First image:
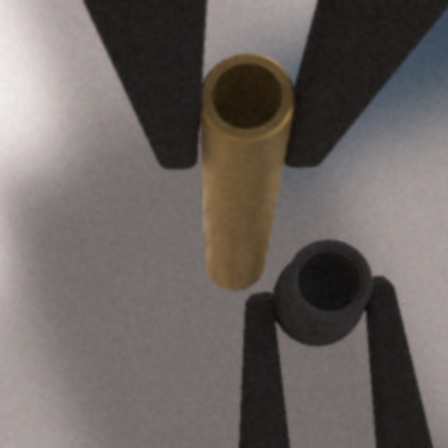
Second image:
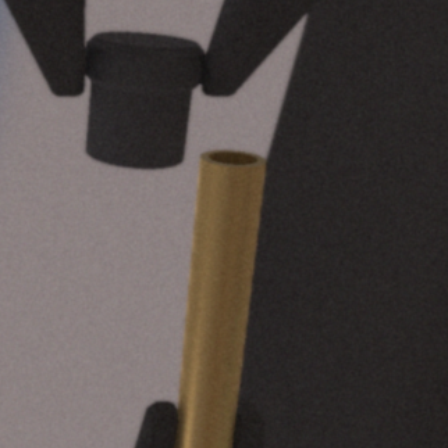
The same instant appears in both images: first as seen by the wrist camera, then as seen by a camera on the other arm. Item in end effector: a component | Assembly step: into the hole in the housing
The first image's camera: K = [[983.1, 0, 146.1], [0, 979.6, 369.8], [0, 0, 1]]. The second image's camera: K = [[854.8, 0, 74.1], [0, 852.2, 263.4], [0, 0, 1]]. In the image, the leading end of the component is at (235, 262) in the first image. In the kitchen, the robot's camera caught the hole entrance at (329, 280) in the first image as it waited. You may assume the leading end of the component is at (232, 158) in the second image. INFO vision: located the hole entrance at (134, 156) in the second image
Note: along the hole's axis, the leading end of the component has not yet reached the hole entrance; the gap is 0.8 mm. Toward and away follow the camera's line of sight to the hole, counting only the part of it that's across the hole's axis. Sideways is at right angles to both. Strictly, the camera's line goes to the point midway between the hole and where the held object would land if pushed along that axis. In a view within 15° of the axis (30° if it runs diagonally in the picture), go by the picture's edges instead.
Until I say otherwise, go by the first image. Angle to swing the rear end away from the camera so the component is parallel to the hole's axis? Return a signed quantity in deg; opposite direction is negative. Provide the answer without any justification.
1

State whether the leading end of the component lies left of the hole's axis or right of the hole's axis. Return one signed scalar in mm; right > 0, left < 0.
-22.7

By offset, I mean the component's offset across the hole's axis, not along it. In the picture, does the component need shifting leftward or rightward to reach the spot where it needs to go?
It needs shifting rightward.

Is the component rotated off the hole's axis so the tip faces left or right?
right
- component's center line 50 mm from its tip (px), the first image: (240, 190)
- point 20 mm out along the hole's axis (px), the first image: (344, 256)
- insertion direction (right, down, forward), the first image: [0.03, 0.17, 0.98]
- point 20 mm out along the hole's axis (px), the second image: (125, 244)
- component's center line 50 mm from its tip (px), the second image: (211, 359)
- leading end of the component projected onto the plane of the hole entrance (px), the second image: (233, 154)
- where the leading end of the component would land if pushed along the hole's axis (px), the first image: (235, 263)

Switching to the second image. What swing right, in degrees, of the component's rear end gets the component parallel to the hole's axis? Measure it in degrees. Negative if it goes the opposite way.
-2
